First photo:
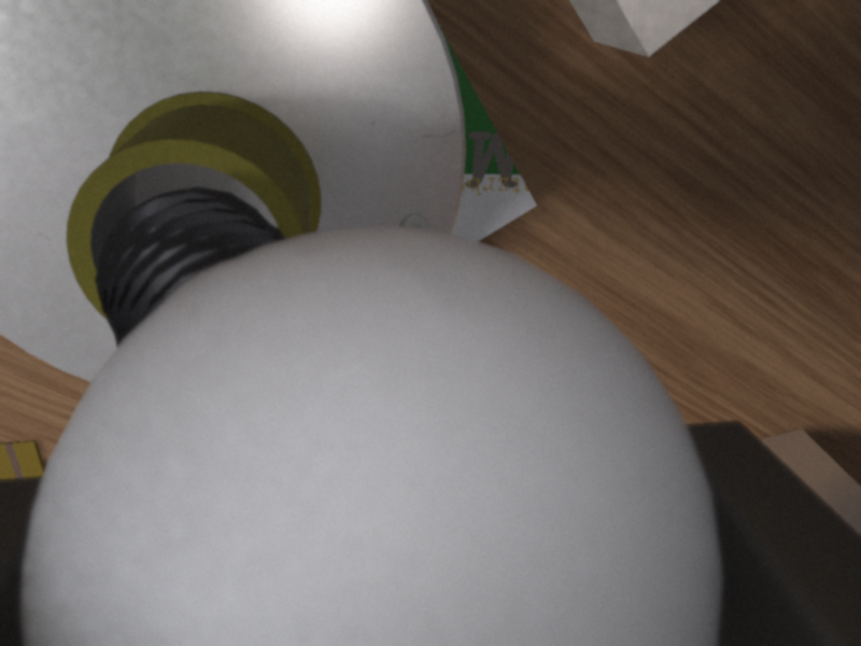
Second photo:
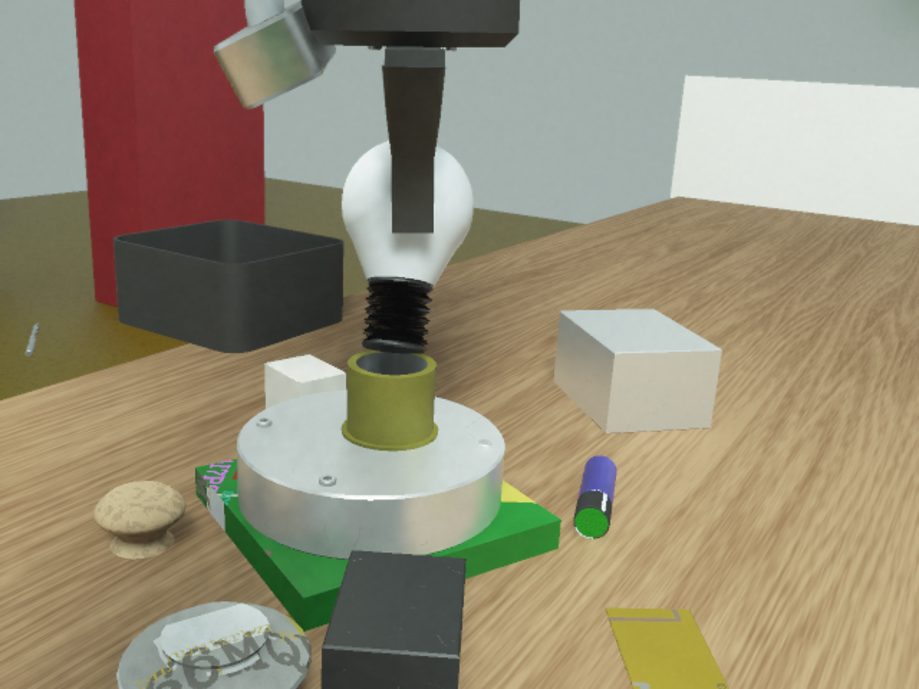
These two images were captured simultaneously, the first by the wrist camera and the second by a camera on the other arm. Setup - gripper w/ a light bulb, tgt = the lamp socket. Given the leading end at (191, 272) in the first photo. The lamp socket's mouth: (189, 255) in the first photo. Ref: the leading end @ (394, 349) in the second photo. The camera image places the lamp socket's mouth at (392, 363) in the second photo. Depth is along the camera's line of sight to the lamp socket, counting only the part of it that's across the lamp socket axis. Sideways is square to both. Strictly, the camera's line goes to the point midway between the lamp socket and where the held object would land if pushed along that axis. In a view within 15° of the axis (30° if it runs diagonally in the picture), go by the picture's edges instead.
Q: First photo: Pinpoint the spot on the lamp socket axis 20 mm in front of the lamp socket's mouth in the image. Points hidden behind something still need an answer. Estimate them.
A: (161, 315)
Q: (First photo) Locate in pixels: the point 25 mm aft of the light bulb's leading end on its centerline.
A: (251, 355)
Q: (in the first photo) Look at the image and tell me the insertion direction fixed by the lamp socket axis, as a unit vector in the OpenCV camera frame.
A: [-0.13, -0.46, 0.88]
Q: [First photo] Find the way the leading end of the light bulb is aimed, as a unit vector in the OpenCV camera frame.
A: [-0.53, -0.44, 0.72]
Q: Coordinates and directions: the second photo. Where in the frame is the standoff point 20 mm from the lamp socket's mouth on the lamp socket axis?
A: (393, 312)
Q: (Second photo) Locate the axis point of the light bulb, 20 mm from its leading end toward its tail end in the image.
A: (399, 298)
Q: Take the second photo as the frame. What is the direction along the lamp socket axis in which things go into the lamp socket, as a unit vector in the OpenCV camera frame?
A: [-0.05, 0.95, 0.30]
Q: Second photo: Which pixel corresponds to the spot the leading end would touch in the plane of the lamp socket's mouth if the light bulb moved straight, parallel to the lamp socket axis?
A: (393, 362)
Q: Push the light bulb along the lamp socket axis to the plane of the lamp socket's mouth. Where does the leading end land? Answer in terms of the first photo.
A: (197, 258)
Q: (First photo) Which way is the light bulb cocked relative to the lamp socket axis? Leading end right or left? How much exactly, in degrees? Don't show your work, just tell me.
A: Left, 23°
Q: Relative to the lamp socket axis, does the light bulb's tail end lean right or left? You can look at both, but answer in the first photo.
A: Right
